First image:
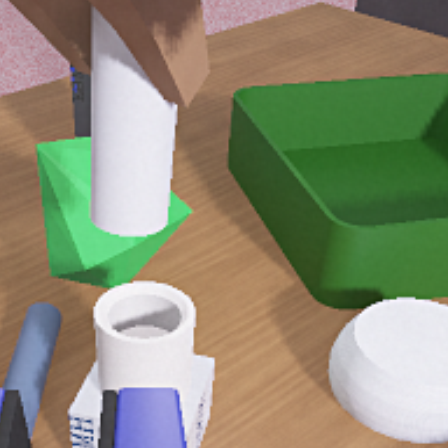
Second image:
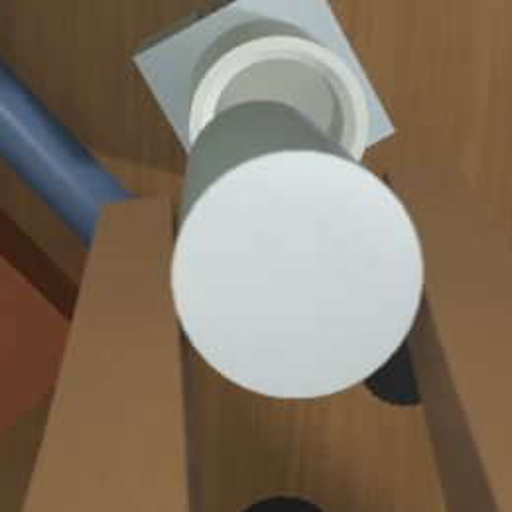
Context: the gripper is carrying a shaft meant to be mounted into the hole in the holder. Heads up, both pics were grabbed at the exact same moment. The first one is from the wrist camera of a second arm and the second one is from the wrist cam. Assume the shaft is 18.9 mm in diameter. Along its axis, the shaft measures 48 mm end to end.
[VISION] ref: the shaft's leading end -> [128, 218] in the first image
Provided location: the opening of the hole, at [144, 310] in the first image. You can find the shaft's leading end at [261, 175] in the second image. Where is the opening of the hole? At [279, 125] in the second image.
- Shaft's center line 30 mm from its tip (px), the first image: [134, 91]
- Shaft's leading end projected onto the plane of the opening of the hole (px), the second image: [249, 131]
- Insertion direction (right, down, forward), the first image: [-0.02, 0.72, 0.70]
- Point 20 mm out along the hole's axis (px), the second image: [292, 156]
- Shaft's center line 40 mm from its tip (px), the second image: [288, 250]
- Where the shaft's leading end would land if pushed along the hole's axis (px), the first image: [130, 305]
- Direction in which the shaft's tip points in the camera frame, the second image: [-0.03, -0.06, 1.00]
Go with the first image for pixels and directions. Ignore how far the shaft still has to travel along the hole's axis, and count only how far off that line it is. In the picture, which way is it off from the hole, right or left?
left
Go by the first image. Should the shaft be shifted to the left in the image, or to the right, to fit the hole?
It should be shifted to the right.
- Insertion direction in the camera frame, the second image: [-0.05, -0.15, 0.99]
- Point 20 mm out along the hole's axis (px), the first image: [144, 246]
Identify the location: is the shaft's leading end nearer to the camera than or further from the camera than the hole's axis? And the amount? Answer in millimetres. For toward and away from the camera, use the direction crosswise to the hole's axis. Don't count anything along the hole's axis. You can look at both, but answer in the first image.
Further, 2.7 mm
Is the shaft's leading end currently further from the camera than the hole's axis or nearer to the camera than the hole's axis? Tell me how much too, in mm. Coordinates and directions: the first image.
Further, 2.7 mm
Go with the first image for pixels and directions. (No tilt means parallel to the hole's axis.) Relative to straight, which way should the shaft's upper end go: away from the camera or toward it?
Its upper end should go toward the camera.
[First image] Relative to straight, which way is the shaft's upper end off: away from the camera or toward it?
Its upper end is off away from the camera.
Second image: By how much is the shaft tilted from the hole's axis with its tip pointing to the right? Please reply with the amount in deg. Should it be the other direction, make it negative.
1
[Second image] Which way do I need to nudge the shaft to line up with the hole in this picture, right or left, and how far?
Right, 4.5 mm
